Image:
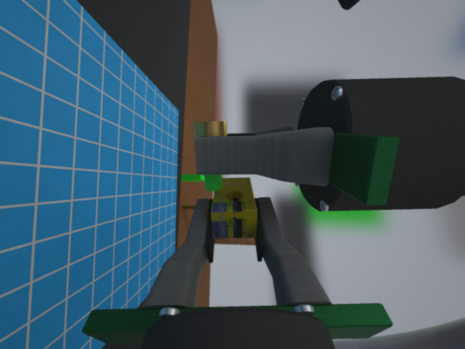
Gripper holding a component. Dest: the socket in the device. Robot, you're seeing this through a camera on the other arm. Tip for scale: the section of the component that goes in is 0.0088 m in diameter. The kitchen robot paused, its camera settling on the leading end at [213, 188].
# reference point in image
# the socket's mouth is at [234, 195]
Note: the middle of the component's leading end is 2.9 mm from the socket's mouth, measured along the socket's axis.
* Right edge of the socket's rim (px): [243, 195]
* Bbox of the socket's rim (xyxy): [225, 191, 243, 200]
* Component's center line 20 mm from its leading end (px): [211, 149]
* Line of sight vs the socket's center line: 59°
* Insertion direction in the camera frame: [0.02, 0.91, 0.42]
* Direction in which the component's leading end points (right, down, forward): [0.03, 0.97, 0.25]
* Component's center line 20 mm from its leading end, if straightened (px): [211, 151]
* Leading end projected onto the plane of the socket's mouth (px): [214, 193]
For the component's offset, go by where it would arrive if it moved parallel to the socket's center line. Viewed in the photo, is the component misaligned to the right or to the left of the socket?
Left
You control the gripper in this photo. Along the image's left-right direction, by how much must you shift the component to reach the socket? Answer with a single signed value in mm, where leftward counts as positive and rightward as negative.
-10.4 mm
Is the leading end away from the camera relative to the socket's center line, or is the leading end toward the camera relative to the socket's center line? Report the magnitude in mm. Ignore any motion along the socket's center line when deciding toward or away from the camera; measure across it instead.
3.6 mm away
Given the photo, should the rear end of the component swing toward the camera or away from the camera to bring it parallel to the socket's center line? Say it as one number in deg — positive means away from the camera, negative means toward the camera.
-10
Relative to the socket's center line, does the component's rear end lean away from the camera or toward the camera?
Away
